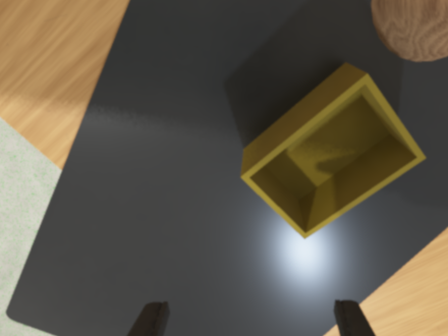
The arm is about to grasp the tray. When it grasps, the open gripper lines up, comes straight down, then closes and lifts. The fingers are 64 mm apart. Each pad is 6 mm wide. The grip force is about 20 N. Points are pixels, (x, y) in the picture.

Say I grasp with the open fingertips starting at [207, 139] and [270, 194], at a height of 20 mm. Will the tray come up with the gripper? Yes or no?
No
